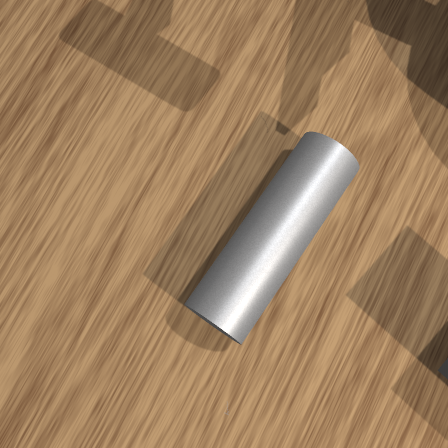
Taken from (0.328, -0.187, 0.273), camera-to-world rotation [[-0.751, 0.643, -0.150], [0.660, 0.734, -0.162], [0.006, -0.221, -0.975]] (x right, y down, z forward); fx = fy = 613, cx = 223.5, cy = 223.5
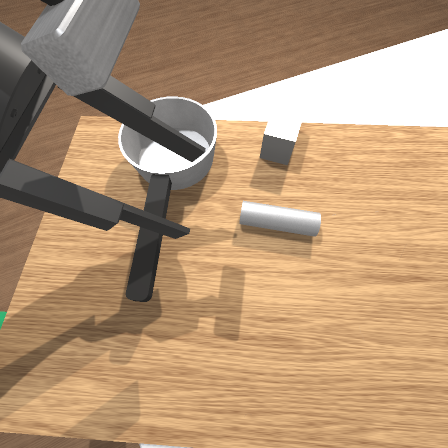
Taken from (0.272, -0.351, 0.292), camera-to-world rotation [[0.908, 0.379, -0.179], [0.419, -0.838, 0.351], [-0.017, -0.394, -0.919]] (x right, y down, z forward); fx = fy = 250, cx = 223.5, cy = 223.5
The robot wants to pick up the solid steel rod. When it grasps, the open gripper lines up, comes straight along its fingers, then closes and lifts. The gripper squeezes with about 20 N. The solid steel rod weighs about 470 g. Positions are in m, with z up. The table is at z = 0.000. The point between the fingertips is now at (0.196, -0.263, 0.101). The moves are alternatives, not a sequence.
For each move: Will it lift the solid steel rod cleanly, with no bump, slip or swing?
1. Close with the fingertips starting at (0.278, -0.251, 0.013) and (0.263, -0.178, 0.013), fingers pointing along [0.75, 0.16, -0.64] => Yes
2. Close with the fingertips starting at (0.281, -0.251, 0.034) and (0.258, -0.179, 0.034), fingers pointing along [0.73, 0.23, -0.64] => No
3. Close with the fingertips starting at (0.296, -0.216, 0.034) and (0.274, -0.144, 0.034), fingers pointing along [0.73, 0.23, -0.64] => No
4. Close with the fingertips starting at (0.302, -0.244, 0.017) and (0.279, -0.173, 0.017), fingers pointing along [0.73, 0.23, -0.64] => Yes
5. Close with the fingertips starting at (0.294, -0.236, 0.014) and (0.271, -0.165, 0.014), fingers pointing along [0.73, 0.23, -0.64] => Yes
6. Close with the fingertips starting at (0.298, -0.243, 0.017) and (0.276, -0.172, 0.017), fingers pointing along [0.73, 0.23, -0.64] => Yes
